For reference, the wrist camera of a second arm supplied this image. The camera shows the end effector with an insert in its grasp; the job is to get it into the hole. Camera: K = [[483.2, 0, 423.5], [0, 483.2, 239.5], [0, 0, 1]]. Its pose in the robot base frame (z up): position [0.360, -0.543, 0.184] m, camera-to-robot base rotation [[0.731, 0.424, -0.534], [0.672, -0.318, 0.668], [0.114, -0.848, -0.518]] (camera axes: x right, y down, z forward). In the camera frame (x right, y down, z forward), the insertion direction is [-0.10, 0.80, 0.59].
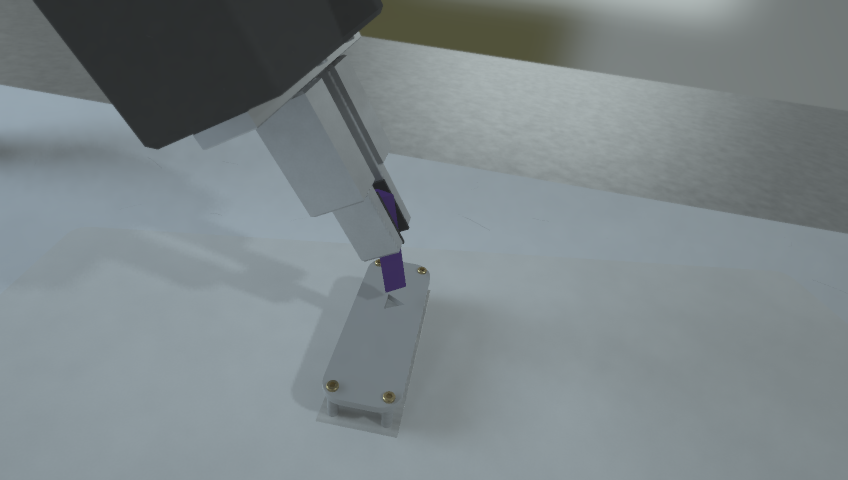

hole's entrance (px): [392, 302]
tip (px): [394, 286]
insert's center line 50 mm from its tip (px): [380, 201]
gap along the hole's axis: 11.4 mm
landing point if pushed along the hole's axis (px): [392, 302]
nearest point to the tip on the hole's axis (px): [393, 286]
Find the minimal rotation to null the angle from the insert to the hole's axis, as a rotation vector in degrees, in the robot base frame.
[-6, 9, 1]
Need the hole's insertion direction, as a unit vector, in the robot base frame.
[-0.05, 0.07, -1.00]
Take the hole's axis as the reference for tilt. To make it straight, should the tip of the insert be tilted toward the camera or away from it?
The tip should be tilted 2° away from the camera.
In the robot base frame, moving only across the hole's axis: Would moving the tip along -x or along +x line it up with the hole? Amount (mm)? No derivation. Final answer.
-x, 0.1 mm
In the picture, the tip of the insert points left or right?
right
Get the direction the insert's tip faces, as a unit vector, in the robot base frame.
[0.11, 0.17, -0.98]
